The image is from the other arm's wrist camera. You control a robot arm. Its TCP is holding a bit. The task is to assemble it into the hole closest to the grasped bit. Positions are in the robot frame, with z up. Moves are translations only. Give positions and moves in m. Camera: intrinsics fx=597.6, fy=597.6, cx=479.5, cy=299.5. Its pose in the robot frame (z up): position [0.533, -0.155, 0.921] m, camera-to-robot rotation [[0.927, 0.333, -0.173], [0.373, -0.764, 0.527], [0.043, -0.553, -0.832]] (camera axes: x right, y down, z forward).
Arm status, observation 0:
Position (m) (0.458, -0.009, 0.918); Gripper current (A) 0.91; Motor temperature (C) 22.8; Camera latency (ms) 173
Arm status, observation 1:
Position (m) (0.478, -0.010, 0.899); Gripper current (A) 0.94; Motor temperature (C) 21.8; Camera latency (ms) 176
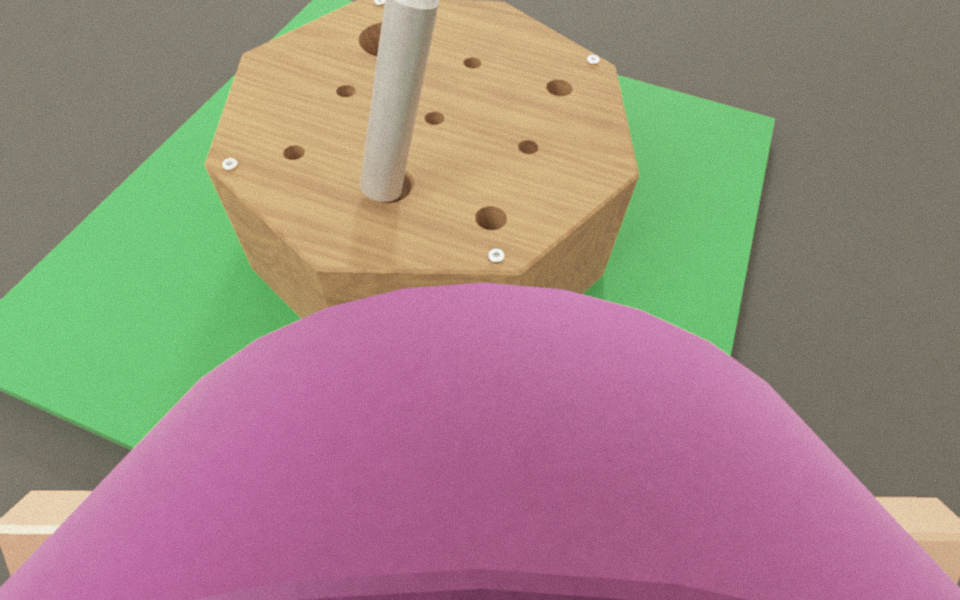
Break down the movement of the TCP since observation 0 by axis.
(0.020, -0.001, -0.019)
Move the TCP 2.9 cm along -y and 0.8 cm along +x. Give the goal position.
(0.486, -0.039, 0.899)
